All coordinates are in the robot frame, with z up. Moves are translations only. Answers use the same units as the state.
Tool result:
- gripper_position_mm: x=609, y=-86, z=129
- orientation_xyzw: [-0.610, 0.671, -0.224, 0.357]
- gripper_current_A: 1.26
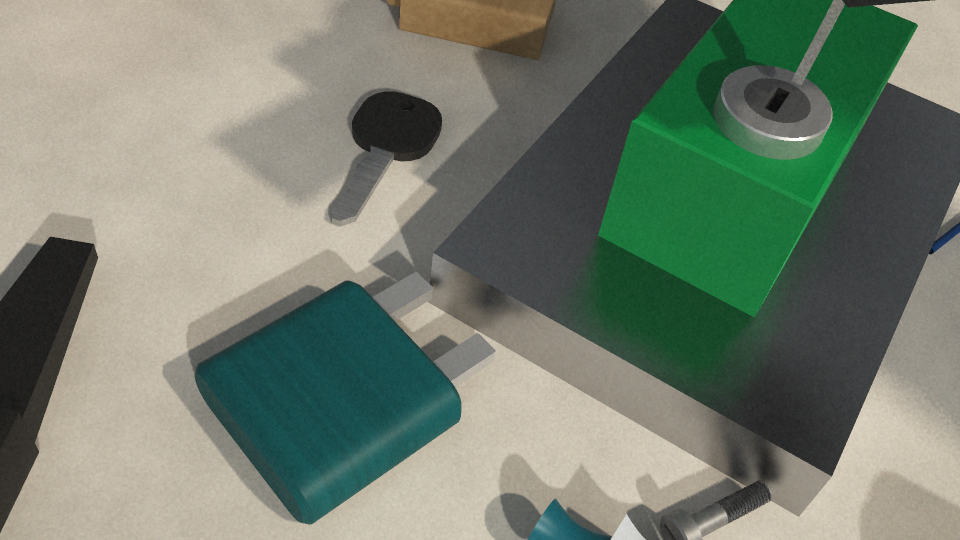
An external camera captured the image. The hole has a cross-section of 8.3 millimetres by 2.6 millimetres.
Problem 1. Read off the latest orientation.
[-0.610, 0.671, -0.224, 0.357]
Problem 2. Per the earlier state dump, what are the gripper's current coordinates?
x=609, y=-86, z=129
